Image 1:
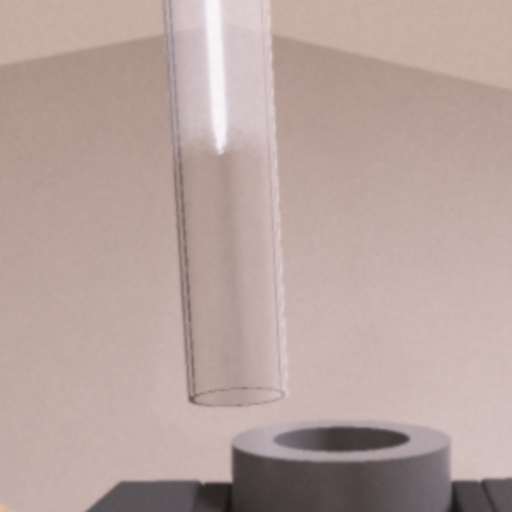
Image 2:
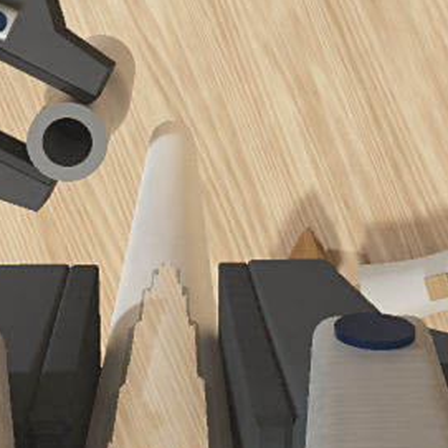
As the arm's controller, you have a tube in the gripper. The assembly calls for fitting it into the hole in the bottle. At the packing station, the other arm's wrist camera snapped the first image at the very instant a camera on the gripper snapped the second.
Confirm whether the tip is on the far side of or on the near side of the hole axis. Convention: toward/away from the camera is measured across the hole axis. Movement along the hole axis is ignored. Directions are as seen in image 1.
Far side
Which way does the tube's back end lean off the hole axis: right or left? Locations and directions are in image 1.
Left
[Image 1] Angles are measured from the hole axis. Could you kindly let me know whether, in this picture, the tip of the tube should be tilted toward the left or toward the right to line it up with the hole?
The tip should be tilted toward the left.
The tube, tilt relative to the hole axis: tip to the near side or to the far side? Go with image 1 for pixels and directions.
Far side
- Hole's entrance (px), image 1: (341, 438)
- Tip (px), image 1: (238, 396)
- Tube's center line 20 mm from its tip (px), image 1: (225, 178)
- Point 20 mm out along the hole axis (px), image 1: (339, 167)
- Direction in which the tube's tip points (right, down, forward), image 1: [0.04, 0.99, 0.16]
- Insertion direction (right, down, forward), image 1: [0.00, 0.99, 0.11]
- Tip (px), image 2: (172, 142)
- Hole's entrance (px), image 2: (67, 142)
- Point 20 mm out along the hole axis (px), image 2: (58, 162)
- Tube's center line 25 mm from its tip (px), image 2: (171, 161)
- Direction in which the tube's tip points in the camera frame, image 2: [-0.02, -0.12, 0.99]
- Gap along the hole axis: 0 mm
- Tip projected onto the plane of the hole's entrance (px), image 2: (172, 142)
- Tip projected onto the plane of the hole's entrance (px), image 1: (238, 401)
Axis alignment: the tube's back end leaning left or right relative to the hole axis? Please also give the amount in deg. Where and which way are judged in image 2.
Left, 1 degree
